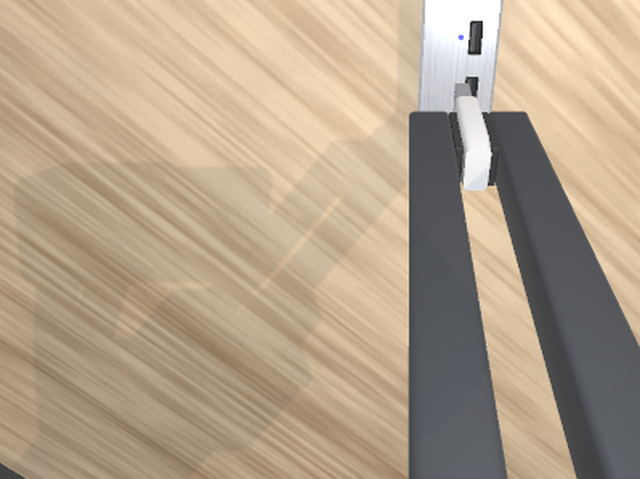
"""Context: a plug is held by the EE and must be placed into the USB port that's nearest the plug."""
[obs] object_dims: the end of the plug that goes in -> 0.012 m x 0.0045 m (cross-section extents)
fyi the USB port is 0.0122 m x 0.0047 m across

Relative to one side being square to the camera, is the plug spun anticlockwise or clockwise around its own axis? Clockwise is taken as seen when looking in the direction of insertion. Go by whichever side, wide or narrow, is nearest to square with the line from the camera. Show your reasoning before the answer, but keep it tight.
Across its leading end, its midline runs from [454, 98] to [467, 98]
Square to the camera, that would run from [454, 99] to [467, 96]
So it's rolled about 15° clockwise
Answer: clockwise
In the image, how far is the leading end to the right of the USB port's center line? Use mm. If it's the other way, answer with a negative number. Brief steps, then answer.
Leading end at [460, 98], USB port at [470, 92]
Gap along the axis ≈ 12.7 mm
Pushed straight in, it lands at [459, 88]
Its miss has a component of 10.6 px to the left
Scale that way ≈ 2.73 px/mm
Offset = 10.6 / 2.73 = 3.9 mm
Answer: -3.9
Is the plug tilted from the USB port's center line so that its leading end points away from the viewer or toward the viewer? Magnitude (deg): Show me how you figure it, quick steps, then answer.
Leading end at [460, 98]
30 mm back along its center line: [472, 150]
If it were straight, that would be at [464, 129]
The difference has a component of 23.1 px away from the viewer
At about 3.39 px/mm, that's 23.1 / 3.39 = 6.8 mm
Its tail end leans asin(6.8 / 30) = 13° that way, so its leading end points toward the viewer
Answer: toward, 13°
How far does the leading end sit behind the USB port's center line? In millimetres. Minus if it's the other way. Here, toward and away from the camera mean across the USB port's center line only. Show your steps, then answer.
Leading end at [460, 98], USB port at [470, 92]
Gap along the axis ≈ 12.7 mm
Pushed straight in, it lands at [459, 88]
Its miss has a component of 6.0 px toward the viewer
Scale that way ≈ 2.61 px/mm
Offset = 6.0 / 2.61 = 2.3 mm
Answer: -2.3
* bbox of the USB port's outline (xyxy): [463, 76, 478, 108]
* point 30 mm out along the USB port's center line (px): [477, 119]
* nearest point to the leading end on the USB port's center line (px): [473, 102]
